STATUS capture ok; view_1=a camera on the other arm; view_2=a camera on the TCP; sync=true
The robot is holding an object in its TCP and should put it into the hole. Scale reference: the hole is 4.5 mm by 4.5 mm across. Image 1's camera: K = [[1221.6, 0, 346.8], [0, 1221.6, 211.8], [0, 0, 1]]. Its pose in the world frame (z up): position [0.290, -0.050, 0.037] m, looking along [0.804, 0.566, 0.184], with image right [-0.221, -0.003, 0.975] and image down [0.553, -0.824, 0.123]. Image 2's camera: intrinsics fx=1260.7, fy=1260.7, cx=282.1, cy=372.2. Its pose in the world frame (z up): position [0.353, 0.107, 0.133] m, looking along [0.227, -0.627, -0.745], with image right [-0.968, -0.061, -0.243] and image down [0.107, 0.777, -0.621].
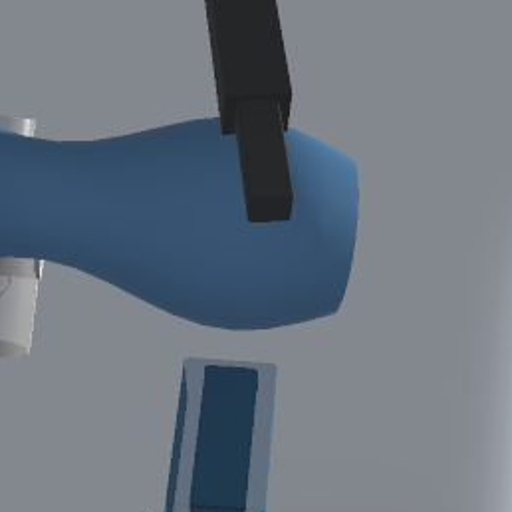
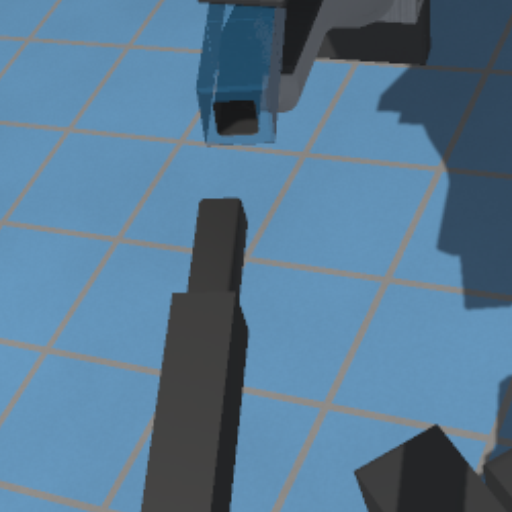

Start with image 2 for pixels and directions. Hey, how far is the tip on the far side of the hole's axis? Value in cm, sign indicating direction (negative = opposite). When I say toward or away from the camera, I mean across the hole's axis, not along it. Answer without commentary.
-0.21
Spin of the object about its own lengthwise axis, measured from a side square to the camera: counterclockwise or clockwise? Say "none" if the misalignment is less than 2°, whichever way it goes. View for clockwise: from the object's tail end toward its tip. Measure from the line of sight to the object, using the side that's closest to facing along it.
counterclockwise
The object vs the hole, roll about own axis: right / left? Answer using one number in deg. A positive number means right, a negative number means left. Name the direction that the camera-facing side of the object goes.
-3.2
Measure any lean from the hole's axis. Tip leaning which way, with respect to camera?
Toward the camera.
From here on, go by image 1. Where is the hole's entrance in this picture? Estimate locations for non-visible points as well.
[231, 378]
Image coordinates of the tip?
[271, 209]
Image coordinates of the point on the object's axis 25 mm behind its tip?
[242, 22]
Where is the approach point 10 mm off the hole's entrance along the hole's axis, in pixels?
[241, 280]
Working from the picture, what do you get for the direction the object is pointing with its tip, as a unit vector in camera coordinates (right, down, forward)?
[0.16, 0.80, -0.57]
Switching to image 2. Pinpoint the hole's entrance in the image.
[236, 118]
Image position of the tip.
[224, 210]
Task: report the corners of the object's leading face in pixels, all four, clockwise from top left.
[198, 198], [240, 196], [249, 223], [207, 224]
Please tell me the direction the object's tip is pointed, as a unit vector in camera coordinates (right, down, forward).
[0.08, -0.86, 0.50]
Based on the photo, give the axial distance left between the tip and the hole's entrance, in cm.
1.78 cm
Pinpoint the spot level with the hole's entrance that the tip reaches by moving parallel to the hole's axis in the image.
[236, 102]
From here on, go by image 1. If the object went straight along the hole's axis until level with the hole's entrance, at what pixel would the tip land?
[254, 378]
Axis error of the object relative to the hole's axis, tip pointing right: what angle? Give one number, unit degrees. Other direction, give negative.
11.3
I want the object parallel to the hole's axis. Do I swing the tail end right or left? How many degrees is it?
right, 11.3°
